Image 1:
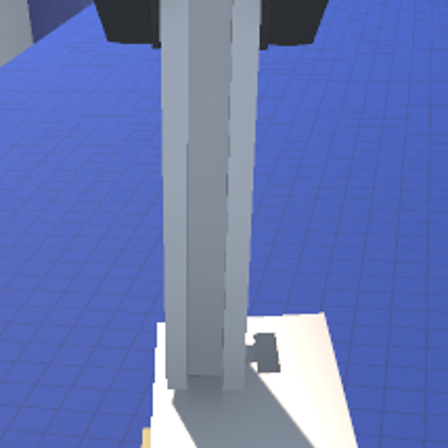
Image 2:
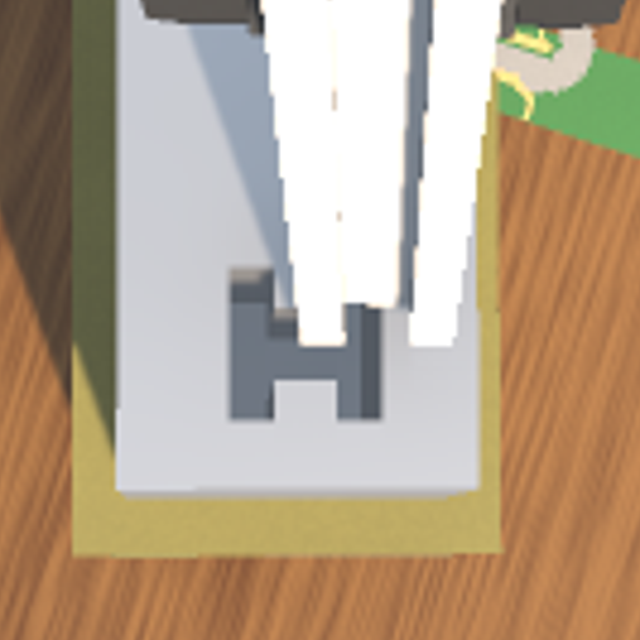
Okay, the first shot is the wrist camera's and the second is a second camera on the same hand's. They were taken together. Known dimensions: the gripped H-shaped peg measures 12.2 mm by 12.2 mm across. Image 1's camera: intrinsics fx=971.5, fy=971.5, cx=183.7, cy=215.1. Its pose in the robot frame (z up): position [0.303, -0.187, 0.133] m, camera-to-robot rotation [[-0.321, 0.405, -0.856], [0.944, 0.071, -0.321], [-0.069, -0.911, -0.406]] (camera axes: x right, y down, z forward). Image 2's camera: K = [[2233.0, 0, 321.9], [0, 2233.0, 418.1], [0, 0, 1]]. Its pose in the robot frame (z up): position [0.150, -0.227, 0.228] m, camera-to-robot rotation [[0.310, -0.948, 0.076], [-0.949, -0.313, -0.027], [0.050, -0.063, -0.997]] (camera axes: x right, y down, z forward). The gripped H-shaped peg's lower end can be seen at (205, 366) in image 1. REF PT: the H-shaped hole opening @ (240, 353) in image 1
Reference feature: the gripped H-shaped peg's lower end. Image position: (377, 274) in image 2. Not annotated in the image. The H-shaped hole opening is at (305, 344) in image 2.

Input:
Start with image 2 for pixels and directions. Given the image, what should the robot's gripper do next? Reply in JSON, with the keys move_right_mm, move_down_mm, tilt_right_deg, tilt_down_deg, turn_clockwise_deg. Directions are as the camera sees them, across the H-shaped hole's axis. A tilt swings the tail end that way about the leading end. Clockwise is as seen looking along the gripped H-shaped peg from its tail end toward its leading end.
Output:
{"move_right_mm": -5.9, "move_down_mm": 5.6, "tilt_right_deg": 4, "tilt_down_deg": 9, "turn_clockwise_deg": -2}
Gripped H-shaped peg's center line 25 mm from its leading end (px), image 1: (207, 240)
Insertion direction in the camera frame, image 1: [0.07, 0.91, 0.41]
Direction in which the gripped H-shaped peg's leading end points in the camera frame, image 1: [0.00, 0.84, 0.55]
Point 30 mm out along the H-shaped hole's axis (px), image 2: (323, 302)
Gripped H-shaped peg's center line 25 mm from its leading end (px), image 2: (379, 174)
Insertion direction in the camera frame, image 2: [-0.05, 0.06, 1.00]
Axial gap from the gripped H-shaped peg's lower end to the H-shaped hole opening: 1 mm
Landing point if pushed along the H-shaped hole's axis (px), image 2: (376, 276)
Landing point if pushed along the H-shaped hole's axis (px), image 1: (205, 374)
